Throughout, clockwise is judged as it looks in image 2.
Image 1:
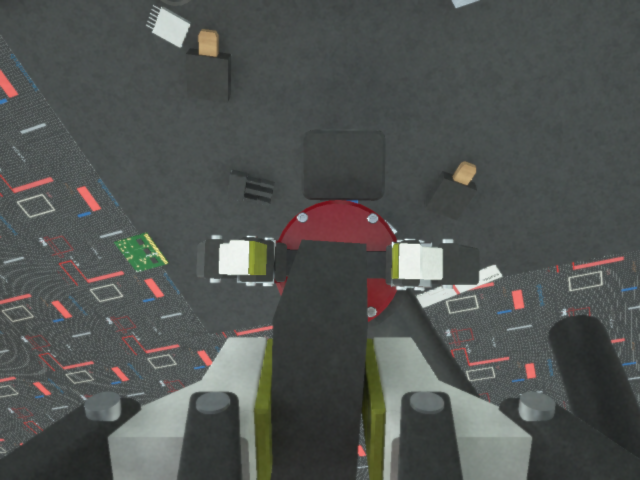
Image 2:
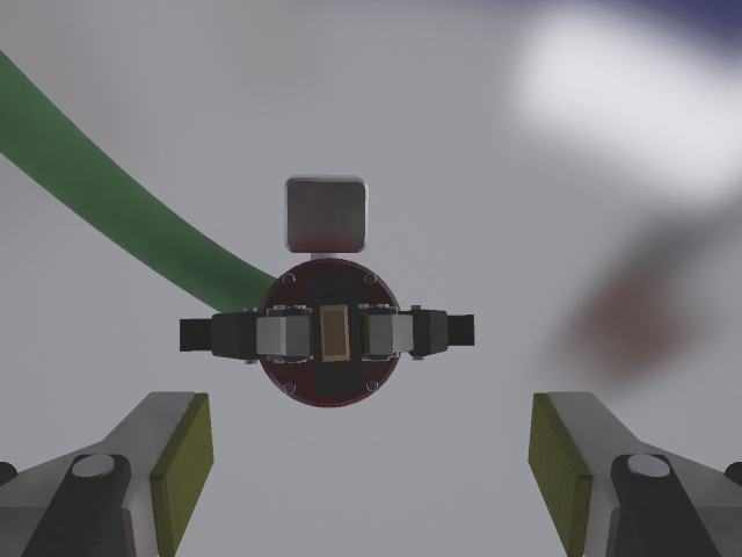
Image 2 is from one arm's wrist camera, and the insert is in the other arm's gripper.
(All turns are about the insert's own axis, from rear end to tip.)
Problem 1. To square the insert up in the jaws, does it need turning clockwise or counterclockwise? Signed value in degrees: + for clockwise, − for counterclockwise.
2
